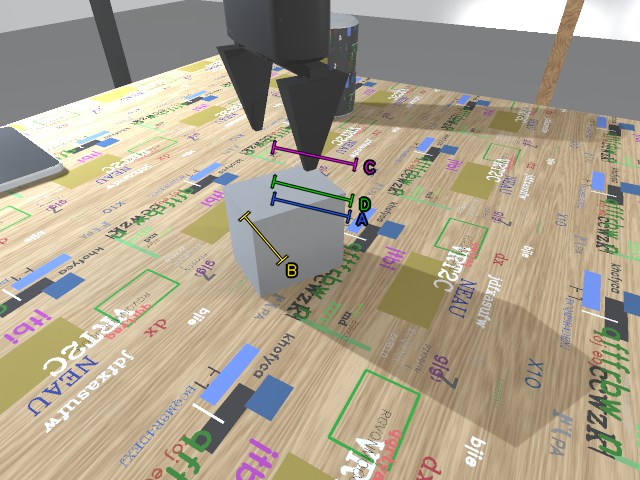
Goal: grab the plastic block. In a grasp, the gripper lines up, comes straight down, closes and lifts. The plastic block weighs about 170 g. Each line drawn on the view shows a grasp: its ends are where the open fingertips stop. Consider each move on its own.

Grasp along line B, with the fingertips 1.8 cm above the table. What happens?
A finger hits the plastic block on the way in.

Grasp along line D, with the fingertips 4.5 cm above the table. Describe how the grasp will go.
It slips out as the fingers close.
